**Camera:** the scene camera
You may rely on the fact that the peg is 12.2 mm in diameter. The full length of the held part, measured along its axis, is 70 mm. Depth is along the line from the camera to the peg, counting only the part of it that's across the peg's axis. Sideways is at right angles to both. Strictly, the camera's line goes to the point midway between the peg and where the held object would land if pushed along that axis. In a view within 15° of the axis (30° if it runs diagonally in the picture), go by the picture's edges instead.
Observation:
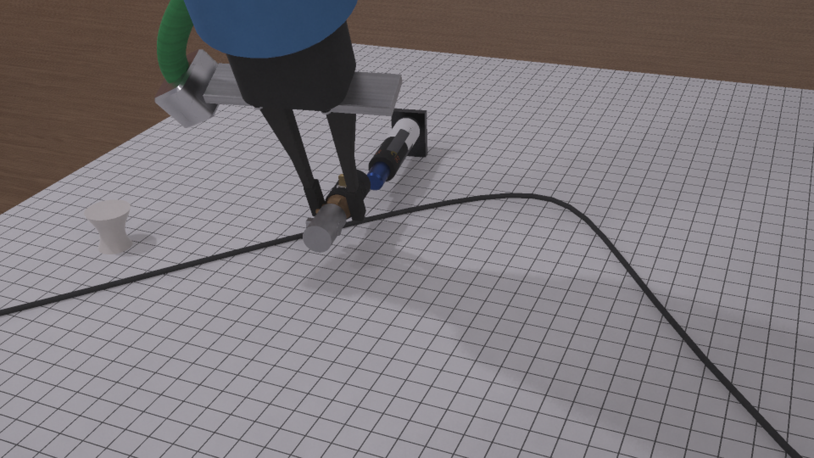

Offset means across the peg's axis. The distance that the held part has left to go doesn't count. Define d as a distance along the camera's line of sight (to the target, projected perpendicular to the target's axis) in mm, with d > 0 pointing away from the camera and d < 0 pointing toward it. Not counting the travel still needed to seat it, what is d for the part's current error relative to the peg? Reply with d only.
-3.2
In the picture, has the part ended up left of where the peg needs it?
Yes
